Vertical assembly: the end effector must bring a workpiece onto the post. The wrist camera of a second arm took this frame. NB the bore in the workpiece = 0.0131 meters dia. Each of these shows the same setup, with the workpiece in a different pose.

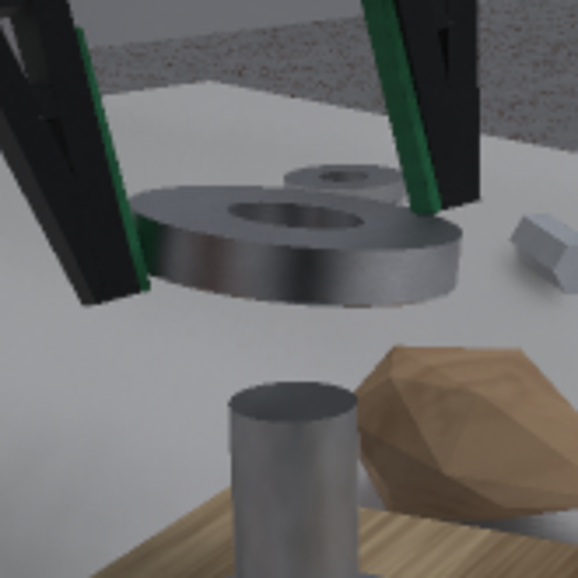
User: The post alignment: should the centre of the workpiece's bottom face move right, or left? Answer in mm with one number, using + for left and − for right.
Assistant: +0.1

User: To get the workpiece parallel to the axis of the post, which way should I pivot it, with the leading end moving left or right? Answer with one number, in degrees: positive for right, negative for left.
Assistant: +7

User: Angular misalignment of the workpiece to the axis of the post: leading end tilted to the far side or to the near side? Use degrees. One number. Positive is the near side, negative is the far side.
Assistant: +3

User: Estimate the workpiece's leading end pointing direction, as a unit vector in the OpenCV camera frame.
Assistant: [-0.09, 0.94, 0.32]

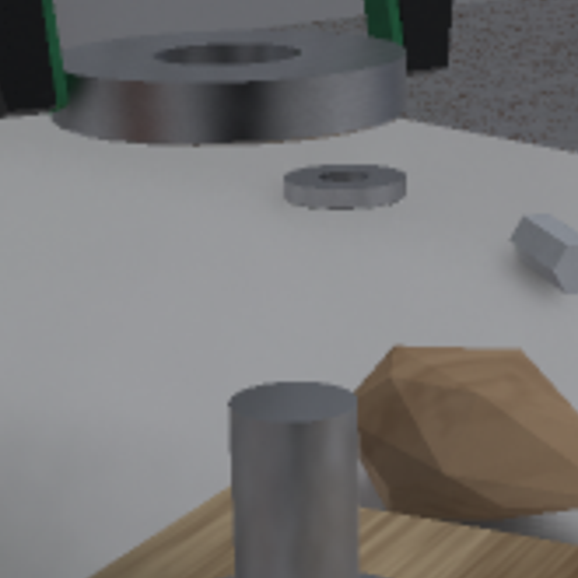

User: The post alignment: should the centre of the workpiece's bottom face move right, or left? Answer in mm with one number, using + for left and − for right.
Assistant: -5.1

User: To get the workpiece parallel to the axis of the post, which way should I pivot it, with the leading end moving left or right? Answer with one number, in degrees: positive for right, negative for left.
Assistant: 0

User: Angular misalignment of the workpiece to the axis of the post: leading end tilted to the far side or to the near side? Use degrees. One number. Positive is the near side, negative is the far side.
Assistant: 0

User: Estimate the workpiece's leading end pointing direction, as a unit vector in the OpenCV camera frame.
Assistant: [0.02, 0.93, 0.37]

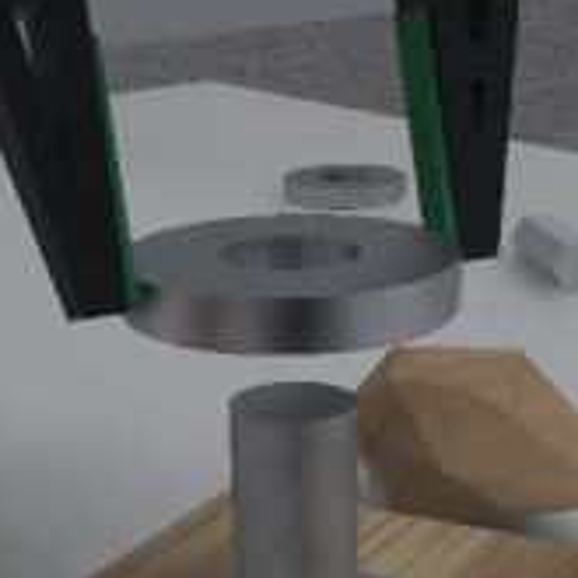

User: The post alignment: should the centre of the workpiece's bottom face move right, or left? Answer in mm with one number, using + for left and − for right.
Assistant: 0.0

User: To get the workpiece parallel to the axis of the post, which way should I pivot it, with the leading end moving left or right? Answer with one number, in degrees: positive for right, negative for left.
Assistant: 0

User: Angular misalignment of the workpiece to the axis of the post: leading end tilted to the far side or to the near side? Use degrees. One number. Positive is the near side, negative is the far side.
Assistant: 0

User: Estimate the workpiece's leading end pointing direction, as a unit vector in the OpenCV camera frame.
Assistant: [0.02, 0.93, 0.37]

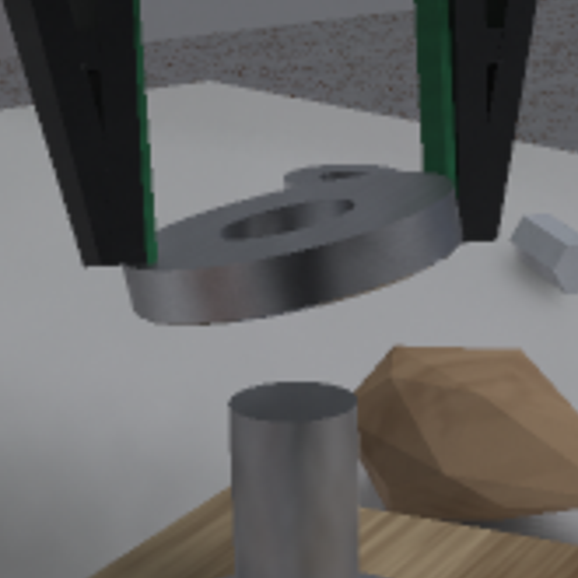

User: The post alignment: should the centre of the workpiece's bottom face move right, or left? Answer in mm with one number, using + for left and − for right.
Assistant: +0.7

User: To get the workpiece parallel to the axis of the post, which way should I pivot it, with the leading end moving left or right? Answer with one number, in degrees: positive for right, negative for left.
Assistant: -11

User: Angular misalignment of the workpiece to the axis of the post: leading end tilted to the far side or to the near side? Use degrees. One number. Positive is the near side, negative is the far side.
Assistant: +2

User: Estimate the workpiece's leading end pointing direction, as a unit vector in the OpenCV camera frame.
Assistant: [0.22, 0.92, 0.33]

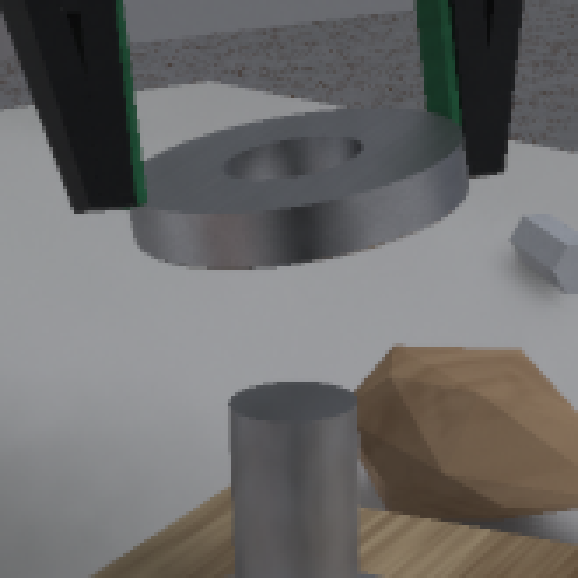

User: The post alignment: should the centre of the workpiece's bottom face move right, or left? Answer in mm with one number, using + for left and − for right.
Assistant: +1.2

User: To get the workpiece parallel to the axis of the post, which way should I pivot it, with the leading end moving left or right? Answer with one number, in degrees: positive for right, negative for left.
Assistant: -8

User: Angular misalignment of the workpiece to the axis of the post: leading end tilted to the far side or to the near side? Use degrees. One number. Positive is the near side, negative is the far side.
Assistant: -4

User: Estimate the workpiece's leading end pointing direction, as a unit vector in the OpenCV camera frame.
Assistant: [0.15, 0.89, 0.44]

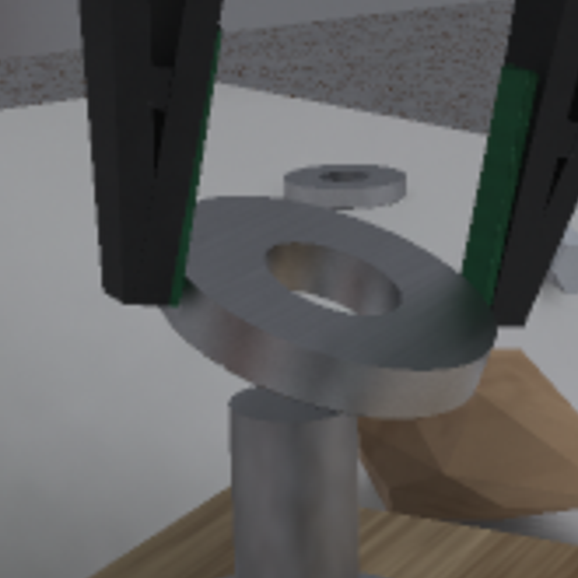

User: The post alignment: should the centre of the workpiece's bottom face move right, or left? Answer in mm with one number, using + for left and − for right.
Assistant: +2.3

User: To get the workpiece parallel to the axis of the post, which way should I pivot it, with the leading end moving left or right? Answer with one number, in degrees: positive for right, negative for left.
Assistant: +18

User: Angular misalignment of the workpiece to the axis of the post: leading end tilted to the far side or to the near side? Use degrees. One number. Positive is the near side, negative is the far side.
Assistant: -10

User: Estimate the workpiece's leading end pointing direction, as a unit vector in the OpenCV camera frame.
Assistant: [-0.30, 0.81, 0.51]

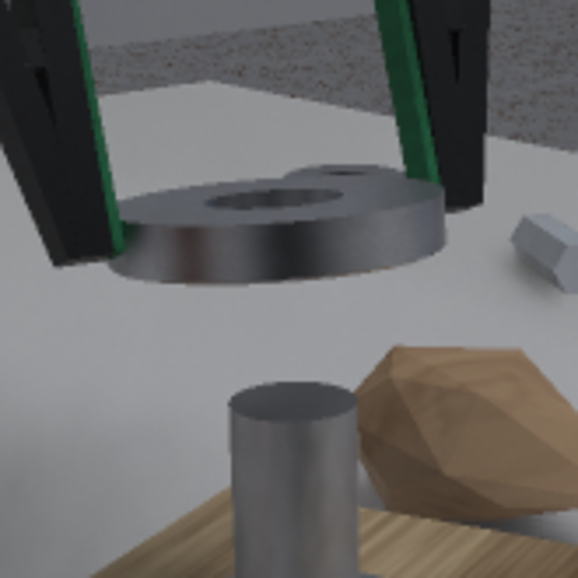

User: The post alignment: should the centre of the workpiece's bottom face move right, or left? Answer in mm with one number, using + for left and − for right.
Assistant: -1.2

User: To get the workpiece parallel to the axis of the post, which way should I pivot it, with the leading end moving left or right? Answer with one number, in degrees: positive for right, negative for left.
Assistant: -2

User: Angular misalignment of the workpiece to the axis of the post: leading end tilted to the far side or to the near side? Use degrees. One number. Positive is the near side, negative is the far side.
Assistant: +5

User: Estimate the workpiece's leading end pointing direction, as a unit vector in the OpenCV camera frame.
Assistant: [0.06, 0.95, 0.29]

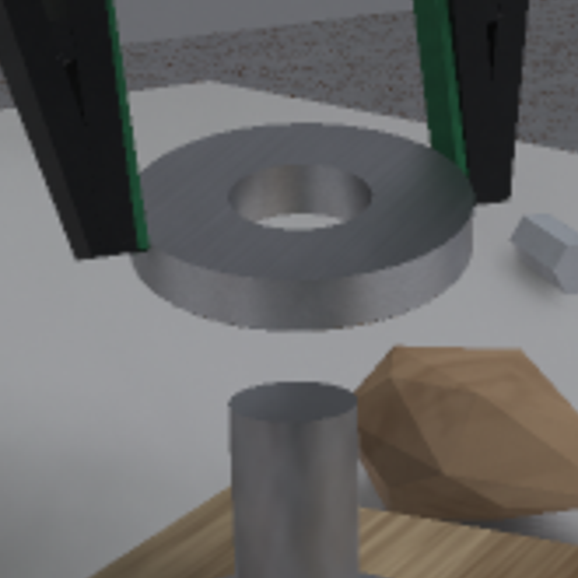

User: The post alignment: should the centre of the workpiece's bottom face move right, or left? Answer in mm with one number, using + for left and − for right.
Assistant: +1.1

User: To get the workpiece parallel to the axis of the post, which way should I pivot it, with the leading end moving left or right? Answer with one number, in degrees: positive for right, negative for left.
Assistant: 0

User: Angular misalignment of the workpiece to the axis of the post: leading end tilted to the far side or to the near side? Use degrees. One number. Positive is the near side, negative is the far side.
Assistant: -14

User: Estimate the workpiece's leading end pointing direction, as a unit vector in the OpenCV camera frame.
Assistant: [0.01, 0.81, 0.59]
